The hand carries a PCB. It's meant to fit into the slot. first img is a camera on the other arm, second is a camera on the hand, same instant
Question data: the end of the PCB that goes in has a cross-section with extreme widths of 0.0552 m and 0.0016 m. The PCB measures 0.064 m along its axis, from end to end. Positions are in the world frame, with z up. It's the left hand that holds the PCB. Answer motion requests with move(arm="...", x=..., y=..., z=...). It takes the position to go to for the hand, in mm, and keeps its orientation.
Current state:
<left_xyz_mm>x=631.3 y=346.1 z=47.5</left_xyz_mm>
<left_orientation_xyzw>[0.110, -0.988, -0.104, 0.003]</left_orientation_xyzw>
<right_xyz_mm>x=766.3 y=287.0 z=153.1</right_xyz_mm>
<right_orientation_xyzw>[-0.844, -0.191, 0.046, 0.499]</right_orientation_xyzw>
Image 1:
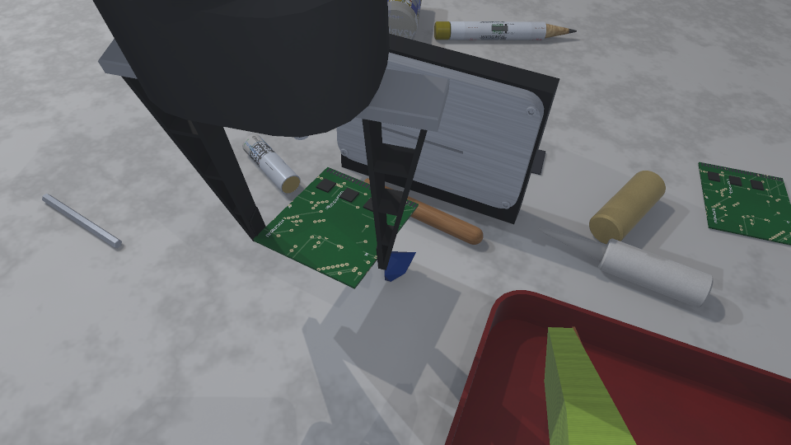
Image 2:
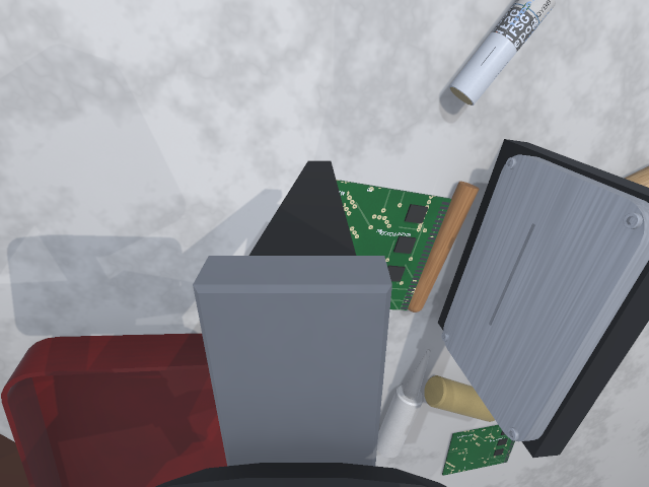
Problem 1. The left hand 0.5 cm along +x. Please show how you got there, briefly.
Now at x=631.3 y=346.1 z=47.5
Move by x=5.0 y=0.0 z=0.0
x: 631.3 + 5.0 = 636.3
y: 346.1 + 0.0 = 346.1
z: 47.5 + 0.0 = 47.5
Final answer: move(arm="left", x=636.3, y=346.1, z=47.5)
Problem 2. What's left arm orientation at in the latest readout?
[0.110, -0.988, -0.104, 0.003]
